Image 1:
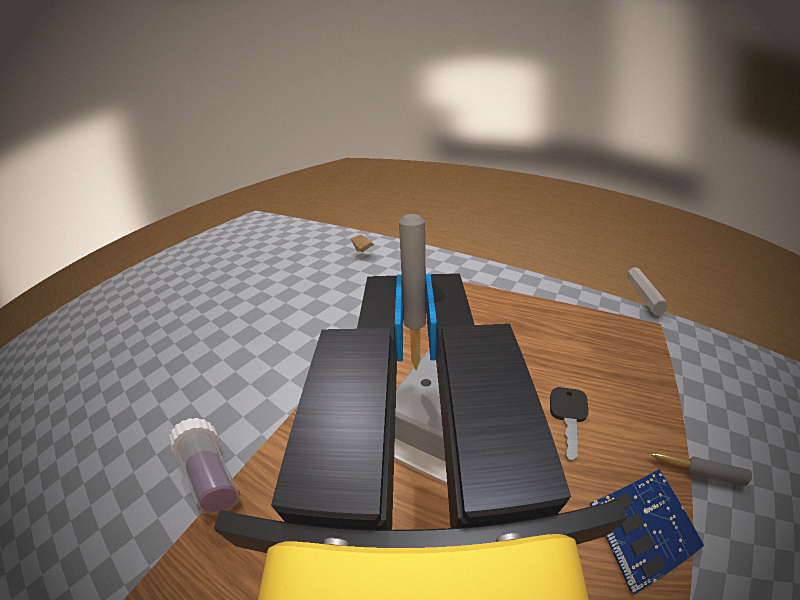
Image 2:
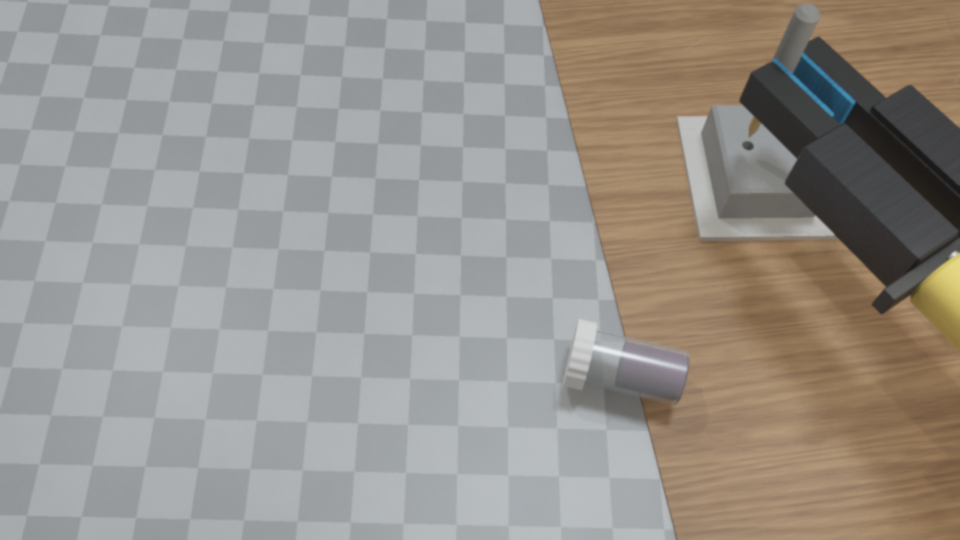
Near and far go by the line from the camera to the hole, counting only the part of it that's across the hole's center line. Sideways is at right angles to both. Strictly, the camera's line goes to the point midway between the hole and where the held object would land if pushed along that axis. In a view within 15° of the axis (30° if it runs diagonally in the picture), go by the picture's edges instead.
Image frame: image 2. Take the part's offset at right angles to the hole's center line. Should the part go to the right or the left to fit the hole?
It should go to the right.
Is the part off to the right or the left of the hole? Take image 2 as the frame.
It's off to the left.
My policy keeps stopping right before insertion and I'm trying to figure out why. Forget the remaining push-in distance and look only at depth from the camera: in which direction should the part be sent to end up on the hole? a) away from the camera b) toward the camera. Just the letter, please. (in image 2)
a
